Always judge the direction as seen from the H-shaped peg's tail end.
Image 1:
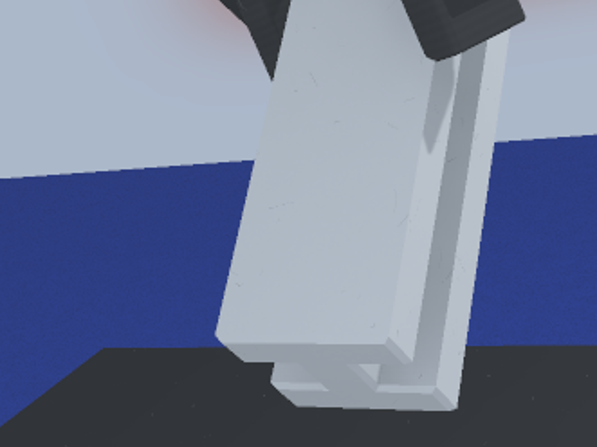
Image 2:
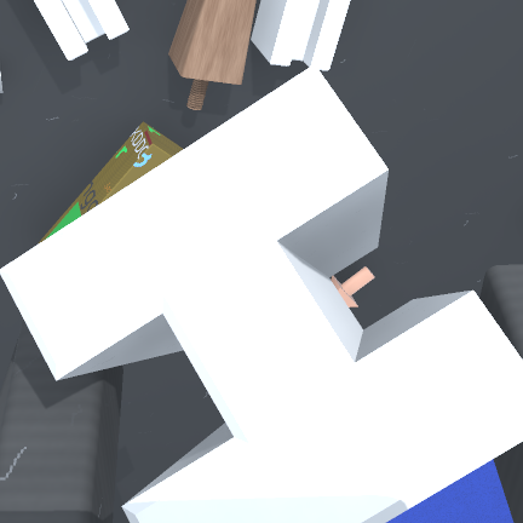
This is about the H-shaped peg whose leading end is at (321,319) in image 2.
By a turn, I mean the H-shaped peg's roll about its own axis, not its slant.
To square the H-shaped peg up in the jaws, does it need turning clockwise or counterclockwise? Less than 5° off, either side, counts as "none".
Clockwise
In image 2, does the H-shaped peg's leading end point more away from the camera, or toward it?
Away
